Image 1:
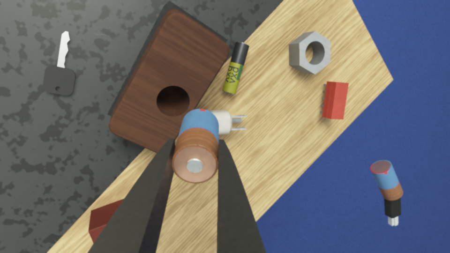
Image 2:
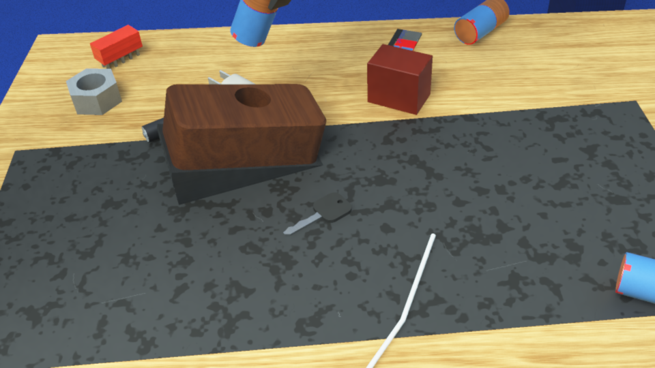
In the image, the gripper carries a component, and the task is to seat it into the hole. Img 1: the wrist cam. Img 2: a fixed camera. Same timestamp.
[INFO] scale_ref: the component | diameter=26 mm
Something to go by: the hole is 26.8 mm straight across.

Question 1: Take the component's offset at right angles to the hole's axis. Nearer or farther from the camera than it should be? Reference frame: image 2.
farther
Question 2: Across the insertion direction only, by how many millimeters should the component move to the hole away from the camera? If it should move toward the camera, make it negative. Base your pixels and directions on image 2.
-12.5 mm
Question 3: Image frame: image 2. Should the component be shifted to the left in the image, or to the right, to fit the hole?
It should be shifted to the right.
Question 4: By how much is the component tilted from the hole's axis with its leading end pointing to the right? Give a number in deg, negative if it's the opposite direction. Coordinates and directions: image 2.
-9.3
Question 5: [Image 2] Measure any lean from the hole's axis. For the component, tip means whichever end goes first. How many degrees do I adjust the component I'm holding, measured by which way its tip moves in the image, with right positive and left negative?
9.3°
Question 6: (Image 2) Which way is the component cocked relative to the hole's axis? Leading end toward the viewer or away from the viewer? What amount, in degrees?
6.2 deg away
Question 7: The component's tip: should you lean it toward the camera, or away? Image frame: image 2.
toward
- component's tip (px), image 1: [200, 125]
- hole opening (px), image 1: [173, 101]
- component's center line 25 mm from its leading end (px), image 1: [198, 143]
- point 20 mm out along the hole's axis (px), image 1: [174, 110]
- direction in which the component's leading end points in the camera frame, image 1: [-0.01, -0.45, 0.89]
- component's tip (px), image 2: [247, 35]
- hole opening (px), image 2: [252, 97]
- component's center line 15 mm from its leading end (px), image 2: [253, 18]
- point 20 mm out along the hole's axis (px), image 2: [257, 73]
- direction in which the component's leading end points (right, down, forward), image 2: [-0.37, 0.66, 0.66]
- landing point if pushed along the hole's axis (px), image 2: [239, 85]
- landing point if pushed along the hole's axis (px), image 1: [193, 104]
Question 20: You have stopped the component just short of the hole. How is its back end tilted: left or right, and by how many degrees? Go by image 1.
Left, 11.1°
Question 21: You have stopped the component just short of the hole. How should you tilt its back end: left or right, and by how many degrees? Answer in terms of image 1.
Right, 11.1°
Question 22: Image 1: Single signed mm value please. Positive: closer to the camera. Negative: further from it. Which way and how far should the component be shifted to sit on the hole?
6.0
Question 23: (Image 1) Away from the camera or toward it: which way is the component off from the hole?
away
